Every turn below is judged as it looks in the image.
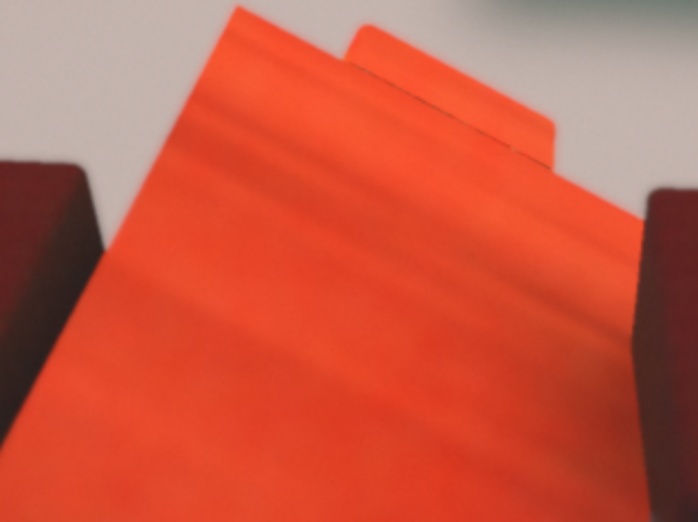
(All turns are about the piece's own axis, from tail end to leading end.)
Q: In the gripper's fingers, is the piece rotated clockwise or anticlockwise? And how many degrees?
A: clockwise, 28 degrees

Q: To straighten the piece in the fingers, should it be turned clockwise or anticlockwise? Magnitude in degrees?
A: anticlockwise, 28 degrees
